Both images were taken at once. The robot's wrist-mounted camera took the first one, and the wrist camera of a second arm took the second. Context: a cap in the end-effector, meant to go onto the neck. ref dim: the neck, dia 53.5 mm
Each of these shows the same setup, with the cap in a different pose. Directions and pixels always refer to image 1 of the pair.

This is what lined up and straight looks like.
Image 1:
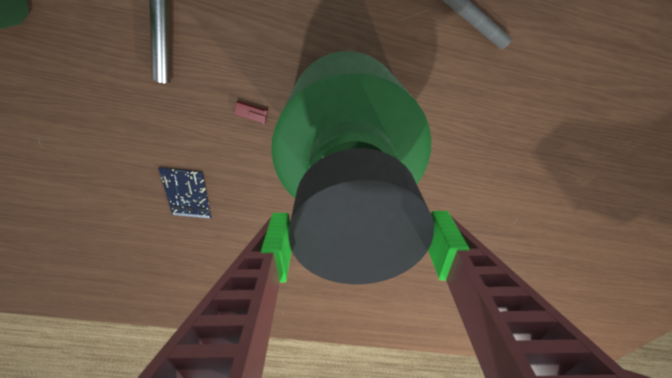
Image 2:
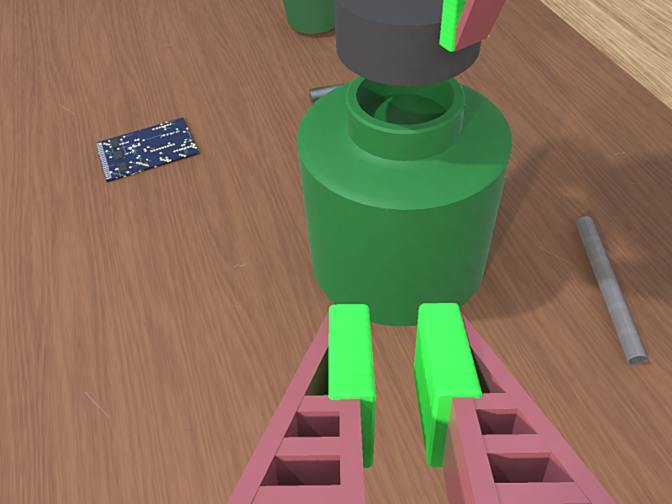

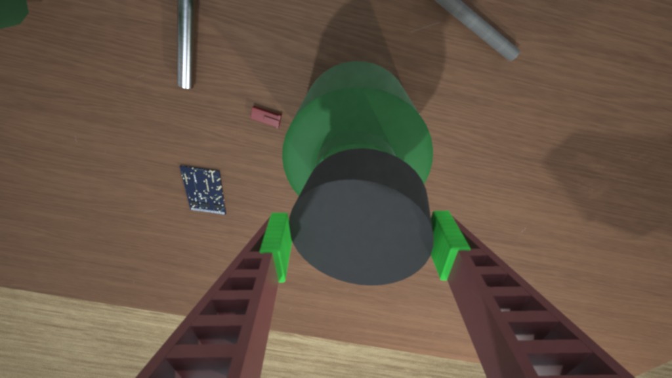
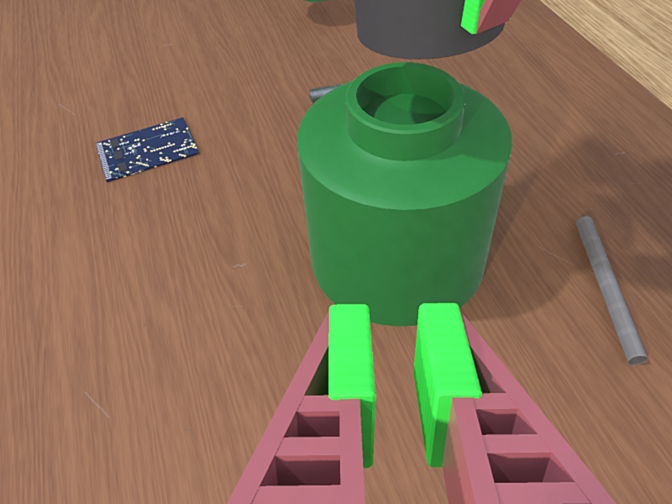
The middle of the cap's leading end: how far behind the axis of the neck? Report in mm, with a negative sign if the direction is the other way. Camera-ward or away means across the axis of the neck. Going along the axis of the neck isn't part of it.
-8.3

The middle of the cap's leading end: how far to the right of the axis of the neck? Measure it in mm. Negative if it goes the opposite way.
3.8
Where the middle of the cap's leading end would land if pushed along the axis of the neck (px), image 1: [362, 170]
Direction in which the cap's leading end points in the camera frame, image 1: [0.20, -0.56, 0.80]

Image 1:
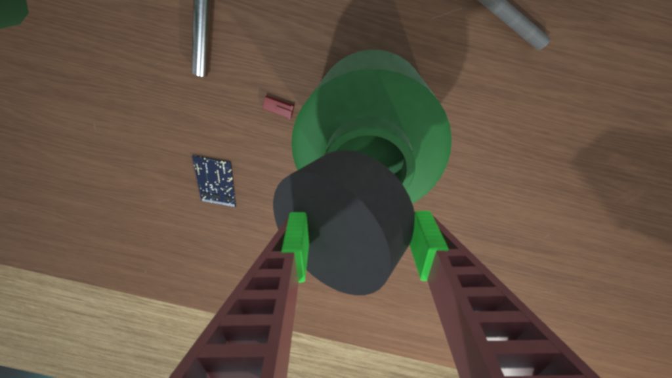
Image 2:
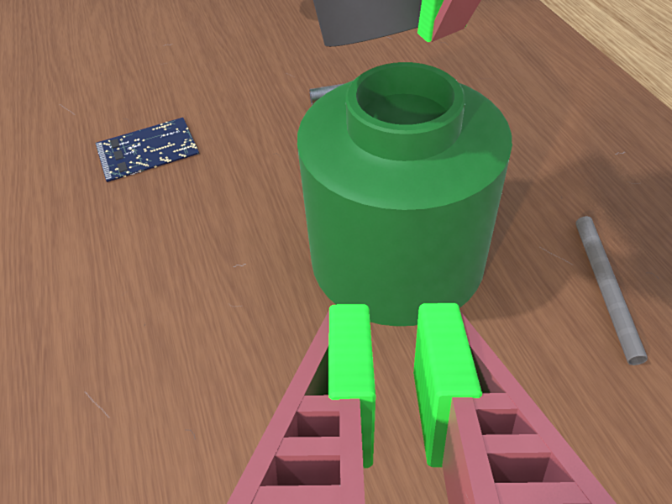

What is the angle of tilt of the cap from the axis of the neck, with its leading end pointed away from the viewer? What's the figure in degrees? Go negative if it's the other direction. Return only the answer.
3

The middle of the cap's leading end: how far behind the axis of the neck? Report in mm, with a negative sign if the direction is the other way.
3.1

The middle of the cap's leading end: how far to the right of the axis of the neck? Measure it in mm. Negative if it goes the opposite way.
-5.1
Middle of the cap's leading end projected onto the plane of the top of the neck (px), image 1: [358, 175]
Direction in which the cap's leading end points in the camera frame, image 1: [0.57, -0.43, 0.70]
